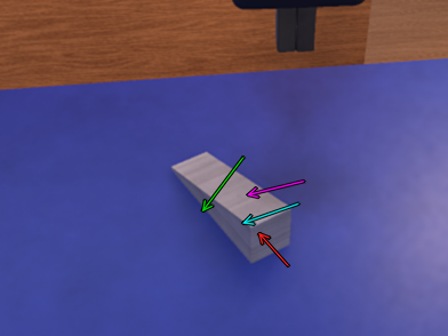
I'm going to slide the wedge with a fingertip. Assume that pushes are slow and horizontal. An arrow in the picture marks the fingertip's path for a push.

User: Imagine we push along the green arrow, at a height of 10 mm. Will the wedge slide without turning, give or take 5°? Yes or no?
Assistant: No
